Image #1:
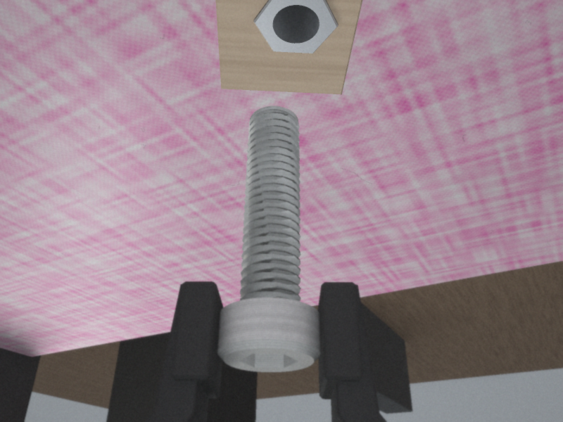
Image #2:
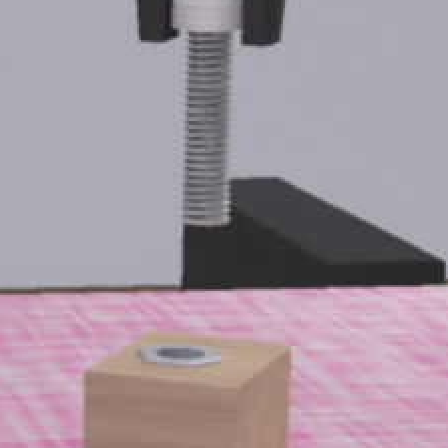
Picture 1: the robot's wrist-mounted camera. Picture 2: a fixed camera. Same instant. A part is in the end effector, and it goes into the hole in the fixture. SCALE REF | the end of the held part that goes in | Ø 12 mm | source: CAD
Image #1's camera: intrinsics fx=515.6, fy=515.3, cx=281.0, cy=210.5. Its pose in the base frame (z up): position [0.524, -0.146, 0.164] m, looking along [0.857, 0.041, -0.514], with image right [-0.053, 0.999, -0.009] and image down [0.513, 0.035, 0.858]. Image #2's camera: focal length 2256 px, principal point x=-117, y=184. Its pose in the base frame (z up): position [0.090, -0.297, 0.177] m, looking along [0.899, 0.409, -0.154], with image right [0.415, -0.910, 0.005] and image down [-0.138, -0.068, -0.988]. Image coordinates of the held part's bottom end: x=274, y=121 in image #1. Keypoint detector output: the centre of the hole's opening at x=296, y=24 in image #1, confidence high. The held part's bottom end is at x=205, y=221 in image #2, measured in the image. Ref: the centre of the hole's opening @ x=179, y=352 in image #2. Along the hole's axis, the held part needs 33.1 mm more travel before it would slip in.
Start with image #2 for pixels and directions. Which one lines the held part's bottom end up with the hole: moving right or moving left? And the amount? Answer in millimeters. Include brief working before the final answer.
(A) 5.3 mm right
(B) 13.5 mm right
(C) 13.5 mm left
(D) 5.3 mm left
Tip at x=205, y=221, hole at x=179, y=352
Gap along the axis ≈ 33.1 mm
Pushed straight in, it lands at x=201, y=354
Its miss has a component of 21.8 px right
Scale that way ≈ 4.09 px/mm
Offset = 21.8 / 4.09 = 5.3 mm
=> D
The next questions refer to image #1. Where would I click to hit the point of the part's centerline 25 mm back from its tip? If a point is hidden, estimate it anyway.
x=272, y=213
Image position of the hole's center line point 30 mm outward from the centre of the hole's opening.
x=296, y=109
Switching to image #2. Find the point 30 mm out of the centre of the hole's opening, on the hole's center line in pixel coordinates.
x=182, y=233
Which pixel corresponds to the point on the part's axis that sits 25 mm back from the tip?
x=208, y=120
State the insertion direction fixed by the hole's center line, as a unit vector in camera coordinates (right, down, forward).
[0.00, 0.99, 0.15]
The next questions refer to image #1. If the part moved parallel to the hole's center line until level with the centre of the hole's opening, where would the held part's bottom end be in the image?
x=276, y=26
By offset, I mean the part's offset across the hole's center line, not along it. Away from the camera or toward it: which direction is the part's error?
Away from the camera.
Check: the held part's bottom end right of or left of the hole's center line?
left
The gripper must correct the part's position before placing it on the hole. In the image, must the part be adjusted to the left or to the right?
To the right
